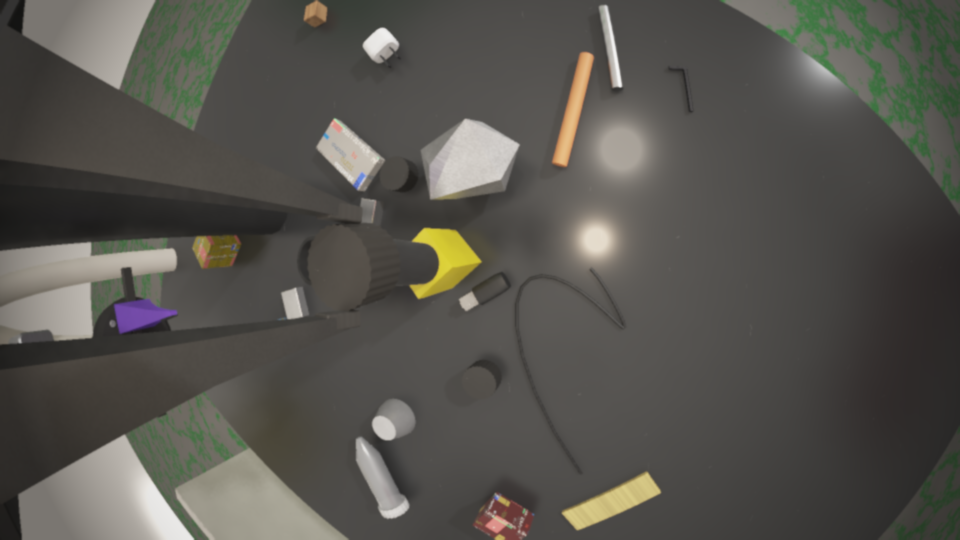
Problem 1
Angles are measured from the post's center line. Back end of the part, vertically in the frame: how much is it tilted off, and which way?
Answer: 7.7°, down
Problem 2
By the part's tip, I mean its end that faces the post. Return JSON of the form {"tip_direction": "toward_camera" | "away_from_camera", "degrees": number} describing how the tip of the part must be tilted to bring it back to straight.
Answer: {"tip_direction": "toward_camera", "degrees": 2.8}
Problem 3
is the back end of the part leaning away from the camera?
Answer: no
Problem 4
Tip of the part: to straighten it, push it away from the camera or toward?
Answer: Toward
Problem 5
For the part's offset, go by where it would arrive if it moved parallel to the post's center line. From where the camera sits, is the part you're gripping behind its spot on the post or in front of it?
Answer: In front
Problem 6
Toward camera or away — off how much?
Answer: 44 mm toward the camera.
